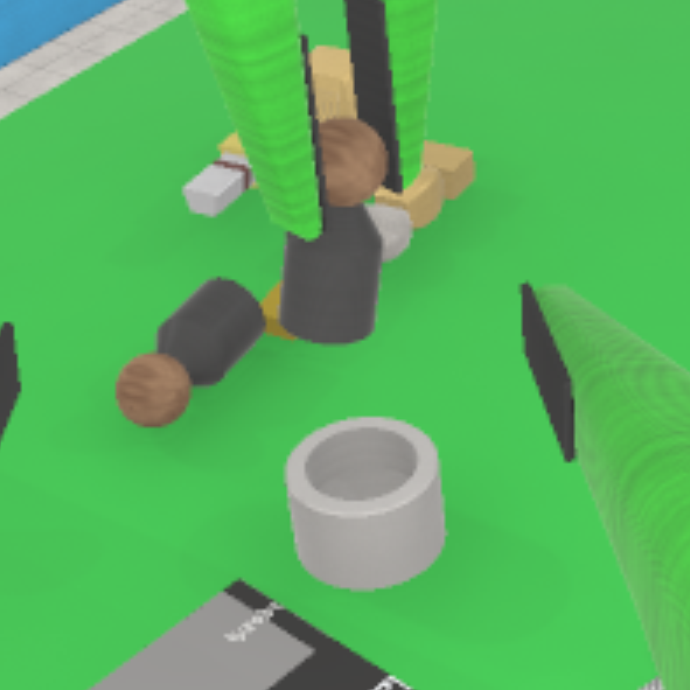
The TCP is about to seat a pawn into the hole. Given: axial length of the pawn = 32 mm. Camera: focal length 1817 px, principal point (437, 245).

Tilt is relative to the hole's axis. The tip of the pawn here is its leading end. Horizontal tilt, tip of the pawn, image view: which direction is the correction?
Right

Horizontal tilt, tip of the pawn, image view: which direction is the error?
Left

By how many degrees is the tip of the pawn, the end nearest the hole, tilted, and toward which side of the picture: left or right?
12.1° to the left

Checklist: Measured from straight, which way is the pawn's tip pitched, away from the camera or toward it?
The tip is pitched 9.7° toward the camera.

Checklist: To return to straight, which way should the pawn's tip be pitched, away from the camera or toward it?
The tip should be pitched 9.7° away from the camera.

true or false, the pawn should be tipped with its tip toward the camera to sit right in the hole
false

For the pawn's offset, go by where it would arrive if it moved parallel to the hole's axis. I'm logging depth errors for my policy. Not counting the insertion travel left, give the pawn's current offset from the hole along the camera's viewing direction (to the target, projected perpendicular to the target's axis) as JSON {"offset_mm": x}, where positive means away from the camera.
{"offset_mm": 4.4}

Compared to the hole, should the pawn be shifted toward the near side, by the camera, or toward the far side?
Toward the near side, 4.4 mm.

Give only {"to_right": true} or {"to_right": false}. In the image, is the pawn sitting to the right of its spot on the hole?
{"to_right": false}

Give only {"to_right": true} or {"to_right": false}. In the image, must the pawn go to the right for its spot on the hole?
{"to_right": true}
